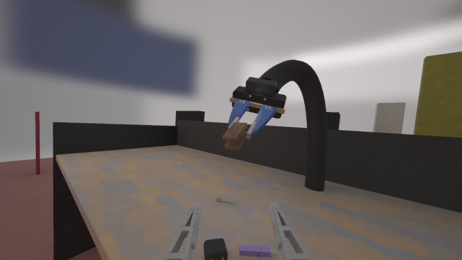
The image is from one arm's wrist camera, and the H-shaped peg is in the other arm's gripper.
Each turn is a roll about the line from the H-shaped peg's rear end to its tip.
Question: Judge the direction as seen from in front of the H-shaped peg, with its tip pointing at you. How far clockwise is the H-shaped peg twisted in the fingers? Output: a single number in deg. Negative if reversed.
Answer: -15.6
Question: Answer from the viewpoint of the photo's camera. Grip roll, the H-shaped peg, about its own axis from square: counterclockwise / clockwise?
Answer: Counterclockwise
